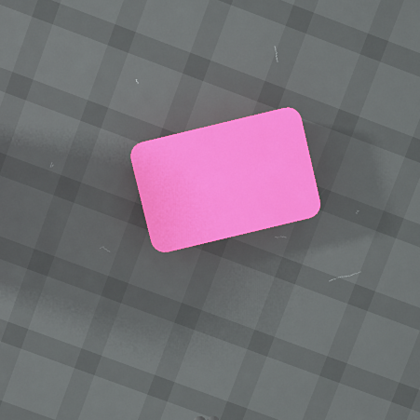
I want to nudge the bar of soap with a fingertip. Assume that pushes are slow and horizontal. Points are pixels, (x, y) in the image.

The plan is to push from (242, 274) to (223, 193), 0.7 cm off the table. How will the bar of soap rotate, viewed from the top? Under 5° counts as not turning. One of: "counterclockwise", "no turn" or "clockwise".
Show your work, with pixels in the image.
In the image, it goes mostly up.
The center of mass is at (223, 180).
The push's line passes through the center of mass.
Pushing up, through the center of mass, slides it with almost no turn.
Answer: no turn
